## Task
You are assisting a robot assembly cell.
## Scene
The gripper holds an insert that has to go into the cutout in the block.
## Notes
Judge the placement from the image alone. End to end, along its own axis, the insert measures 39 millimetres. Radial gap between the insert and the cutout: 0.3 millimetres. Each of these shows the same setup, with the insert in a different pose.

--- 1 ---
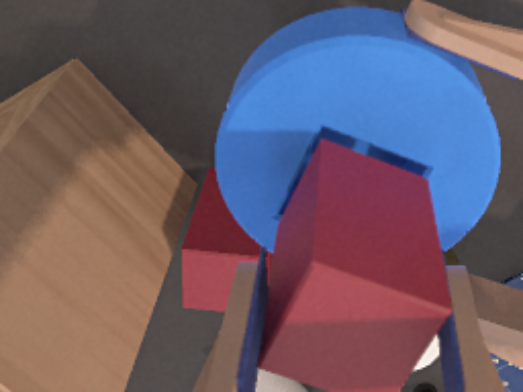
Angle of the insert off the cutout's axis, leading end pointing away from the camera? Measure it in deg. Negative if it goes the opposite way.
0
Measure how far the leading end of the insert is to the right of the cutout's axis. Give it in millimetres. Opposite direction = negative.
0
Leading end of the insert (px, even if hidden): (351, 201)
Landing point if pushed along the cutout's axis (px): (351, 193)
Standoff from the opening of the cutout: 3 mm

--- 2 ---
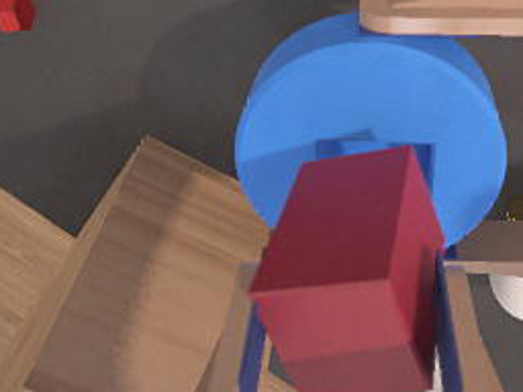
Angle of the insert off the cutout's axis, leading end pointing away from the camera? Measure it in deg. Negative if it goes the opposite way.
-1
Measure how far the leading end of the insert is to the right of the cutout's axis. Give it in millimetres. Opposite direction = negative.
0
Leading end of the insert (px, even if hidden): (374, 198)
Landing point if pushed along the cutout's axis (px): (374, 171)
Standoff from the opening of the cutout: 10 mm

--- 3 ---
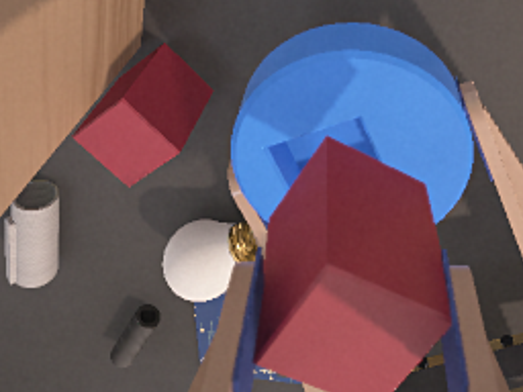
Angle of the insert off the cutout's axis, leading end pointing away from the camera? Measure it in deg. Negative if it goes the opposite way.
0
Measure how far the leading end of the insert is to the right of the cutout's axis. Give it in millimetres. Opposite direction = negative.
4
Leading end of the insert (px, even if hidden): (346, 199)
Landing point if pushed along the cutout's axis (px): (348, 135)
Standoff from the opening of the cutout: 26 mm

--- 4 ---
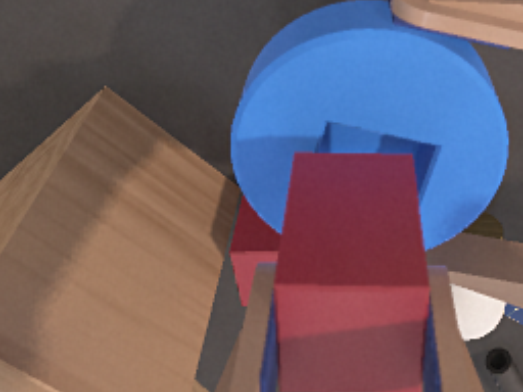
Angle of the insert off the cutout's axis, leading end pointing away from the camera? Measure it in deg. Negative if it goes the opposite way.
0
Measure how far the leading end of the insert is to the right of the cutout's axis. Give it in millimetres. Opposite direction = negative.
-4
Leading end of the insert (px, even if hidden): (352, 198)
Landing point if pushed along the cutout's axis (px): (352, 177)
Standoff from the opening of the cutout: 8 mm

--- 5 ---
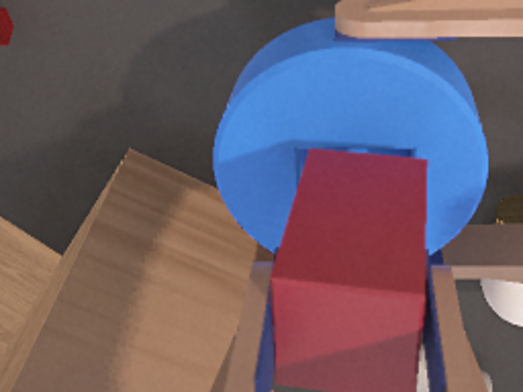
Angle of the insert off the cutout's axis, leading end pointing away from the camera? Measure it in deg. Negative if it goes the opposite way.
0
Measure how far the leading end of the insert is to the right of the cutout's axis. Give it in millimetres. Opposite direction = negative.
3
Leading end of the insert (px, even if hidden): (366, 199)
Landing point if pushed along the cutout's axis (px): (366, 178)
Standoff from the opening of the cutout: 7 mm

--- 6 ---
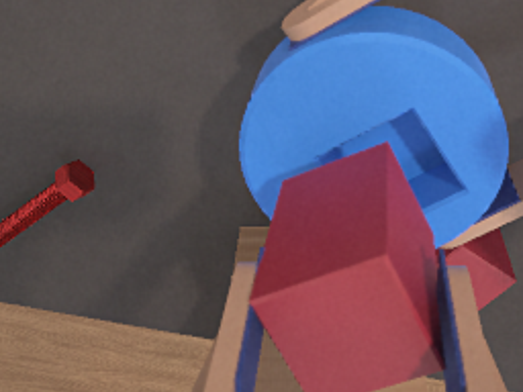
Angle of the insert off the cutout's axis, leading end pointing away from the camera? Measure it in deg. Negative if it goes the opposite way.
3
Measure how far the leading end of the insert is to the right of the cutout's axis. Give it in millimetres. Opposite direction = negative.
-8
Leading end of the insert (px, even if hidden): (358, 205)
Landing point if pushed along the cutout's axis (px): (359, 175)
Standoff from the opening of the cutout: 11 mm

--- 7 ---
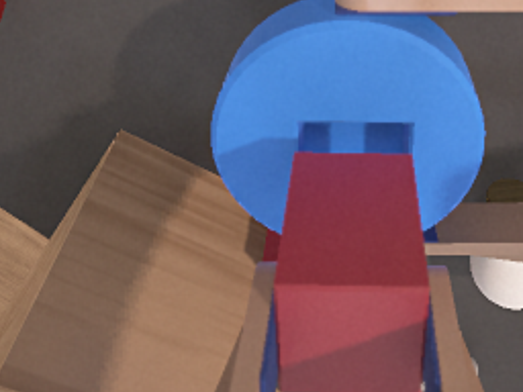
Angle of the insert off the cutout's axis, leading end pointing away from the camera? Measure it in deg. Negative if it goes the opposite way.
0
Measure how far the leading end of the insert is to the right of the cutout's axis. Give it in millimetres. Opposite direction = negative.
0
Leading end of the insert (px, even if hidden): (352, 198)
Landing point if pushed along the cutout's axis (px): (353, 170)
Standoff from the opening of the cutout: 10 mm

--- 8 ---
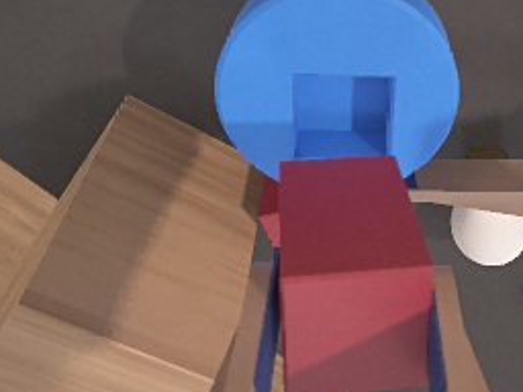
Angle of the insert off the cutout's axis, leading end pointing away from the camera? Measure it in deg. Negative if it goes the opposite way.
6
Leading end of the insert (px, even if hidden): (337, 206)
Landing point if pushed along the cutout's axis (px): (340, 131)
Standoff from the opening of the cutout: 31 mm
